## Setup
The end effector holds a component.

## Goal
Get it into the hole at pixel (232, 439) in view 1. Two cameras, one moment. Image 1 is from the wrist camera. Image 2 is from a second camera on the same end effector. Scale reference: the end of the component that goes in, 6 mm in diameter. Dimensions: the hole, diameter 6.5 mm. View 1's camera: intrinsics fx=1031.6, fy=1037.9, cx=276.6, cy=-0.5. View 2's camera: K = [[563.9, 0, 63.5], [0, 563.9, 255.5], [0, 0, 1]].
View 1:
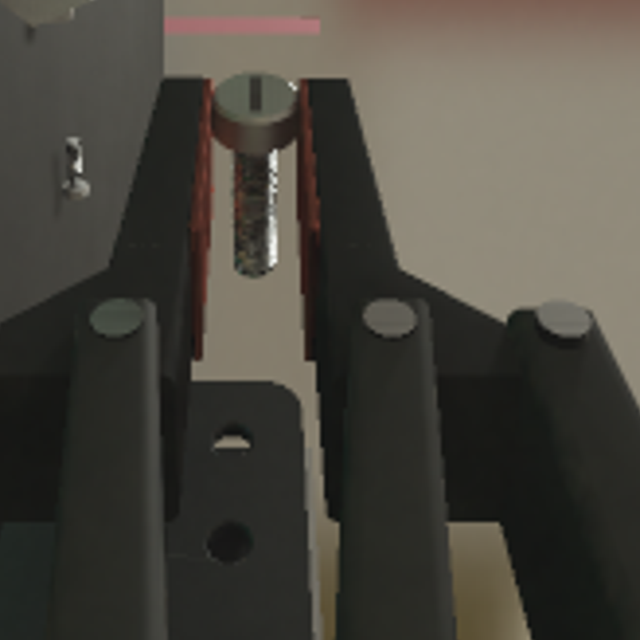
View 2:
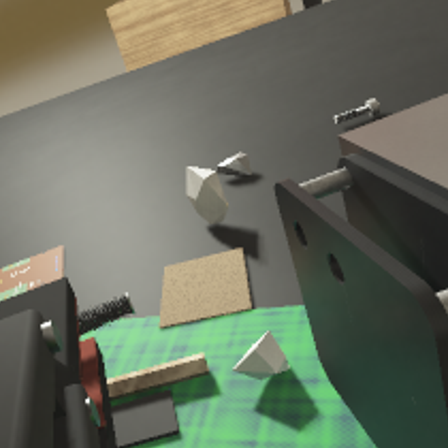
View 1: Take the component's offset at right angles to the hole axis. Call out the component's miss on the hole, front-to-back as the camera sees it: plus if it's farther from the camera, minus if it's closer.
-9.5 mm
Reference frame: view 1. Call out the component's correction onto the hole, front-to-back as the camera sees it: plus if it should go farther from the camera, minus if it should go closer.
+9.5 mm
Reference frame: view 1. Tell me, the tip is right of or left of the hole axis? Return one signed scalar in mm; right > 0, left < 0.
3.4
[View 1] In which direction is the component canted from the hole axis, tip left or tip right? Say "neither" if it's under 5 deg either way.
neither
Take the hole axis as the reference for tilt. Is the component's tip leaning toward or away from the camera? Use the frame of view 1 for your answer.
It's leaning away from the camera.
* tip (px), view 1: (254, 264)
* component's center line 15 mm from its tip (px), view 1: (255, 178)
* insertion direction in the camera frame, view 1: [-0.02, 0.91, 0.41]
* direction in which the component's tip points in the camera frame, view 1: [-0.01, 0.88, 0.48]
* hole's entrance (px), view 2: (300, 235)
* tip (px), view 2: (131, 303)
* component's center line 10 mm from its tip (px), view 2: (92, 318)
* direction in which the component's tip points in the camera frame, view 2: [0.92, -0.38, -0.08]
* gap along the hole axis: 43.6 mm
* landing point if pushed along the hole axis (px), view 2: (313, 237)
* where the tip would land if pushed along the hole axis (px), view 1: (253, 487)
